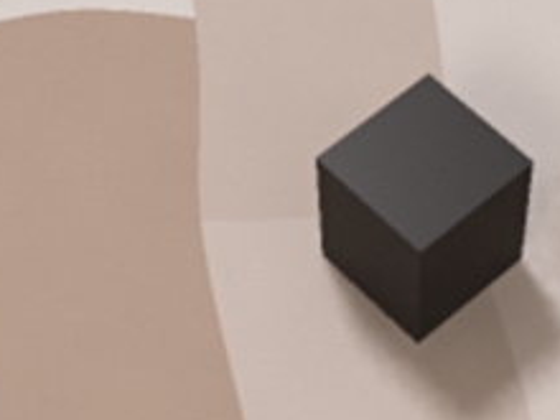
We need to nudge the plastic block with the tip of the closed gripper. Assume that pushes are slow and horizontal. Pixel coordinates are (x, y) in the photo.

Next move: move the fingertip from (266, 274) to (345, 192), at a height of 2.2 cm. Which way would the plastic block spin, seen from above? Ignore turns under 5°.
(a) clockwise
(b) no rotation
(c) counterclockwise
a
